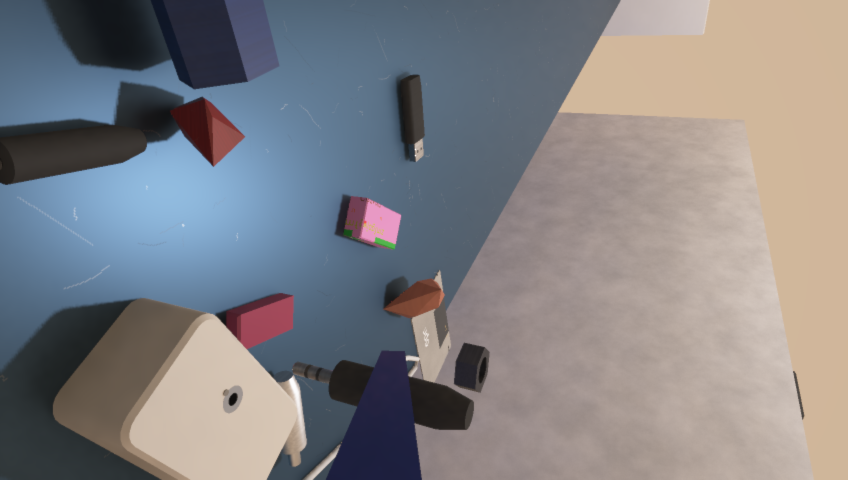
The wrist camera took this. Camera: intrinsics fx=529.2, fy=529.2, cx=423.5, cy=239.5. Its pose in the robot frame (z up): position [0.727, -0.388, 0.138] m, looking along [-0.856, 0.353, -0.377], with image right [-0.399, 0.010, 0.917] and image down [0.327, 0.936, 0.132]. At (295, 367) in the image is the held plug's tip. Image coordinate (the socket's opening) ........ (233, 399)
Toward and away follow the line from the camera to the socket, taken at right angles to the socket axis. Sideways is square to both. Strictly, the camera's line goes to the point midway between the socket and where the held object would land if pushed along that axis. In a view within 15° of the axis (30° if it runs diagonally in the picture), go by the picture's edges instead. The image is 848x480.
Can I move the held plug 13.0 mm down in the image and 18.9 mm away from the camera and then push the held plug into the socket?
Yes. It's already straight, so go ahead.
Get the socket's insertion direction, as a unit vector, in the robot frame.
[0.00, 0.00, -1.00]
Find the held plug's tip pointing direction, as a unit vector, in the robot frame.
[0.00, 0.00, -1.00]
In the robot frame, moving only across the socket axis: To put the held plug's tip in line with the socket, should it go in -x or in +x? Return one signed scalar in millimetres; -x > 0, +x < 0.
4.8
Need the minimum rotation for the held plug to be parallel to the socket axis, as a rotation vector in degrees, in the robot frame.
[0, 0, 0]
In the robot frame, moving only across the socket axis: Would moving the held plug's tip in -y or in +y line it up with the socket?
+y
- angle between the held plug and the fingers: 66 deg
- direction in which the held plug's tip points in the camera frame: [-0.92, -0.13, 0.38]
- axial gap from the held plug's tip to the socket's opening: 29.7 mm
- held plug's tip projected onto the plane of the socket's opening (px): (210, 344)
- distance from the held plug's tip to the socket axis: 23.0 mm
